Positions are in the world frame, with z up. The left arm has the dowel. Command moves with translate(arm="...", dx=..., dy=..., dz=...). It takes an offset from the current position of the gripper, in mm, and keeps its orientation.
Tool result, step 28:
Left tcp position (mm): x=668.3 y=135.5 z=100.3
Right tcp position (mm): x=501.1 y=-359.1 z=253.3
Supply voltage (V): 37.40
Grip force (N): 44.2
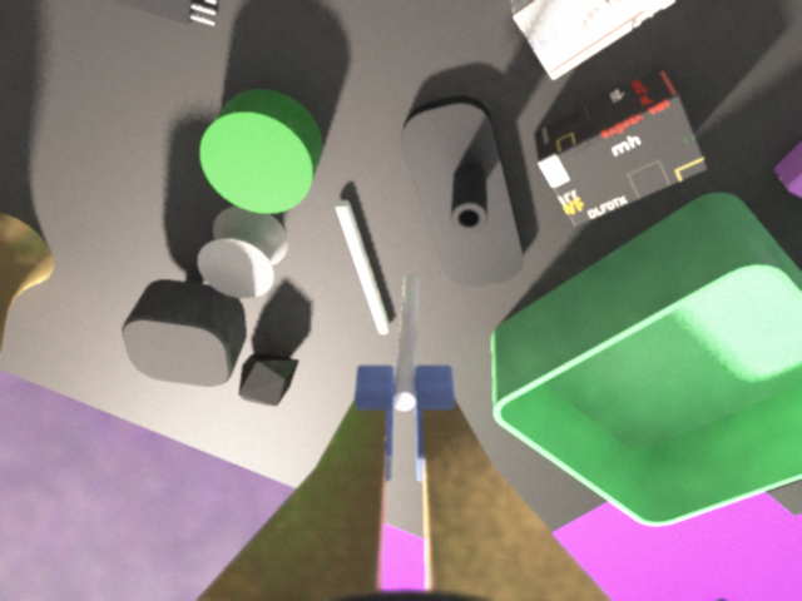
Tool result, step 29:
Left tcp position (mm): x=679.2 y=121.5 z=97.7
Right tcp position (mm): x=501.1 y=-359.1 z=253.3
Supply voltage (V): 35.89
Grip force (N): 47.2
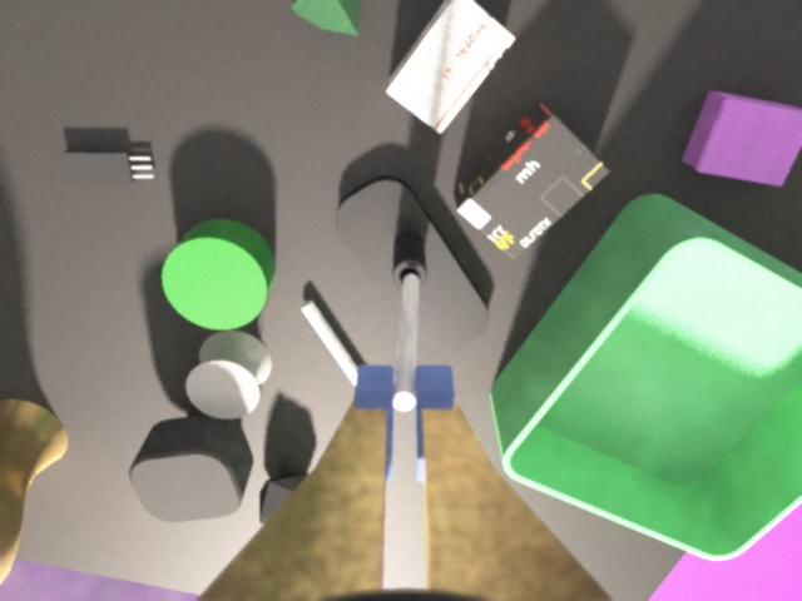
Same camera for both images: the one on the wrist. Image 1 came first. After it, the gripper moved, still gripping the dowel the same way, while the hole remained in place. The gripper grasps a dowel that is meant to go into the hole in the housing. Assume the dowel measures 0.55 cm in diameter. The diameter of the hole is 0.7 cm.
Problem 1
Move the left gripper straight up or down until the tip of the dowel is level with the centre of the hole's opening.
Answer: translate(arm="left", dx=0.0, dy=0.0, dz=-3.3)
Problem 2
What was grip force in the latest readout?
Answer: 47.2 N
